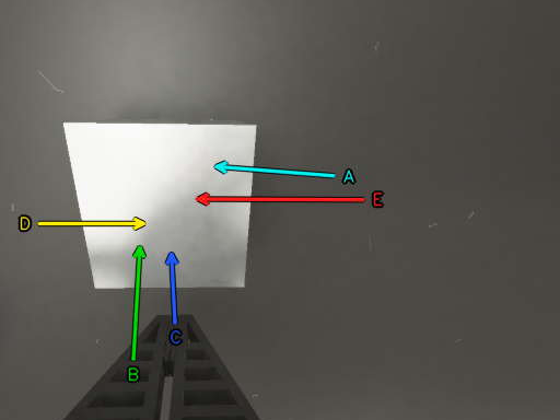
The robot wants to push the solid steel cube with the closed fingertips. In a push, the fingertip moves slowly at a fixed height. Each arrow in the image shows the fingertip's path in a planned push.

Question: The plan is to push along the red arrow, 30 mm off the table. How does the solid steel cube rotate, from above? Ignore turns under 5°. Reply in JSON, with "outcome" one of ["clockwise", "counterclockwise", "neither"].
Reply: {"outcome": "neither"}
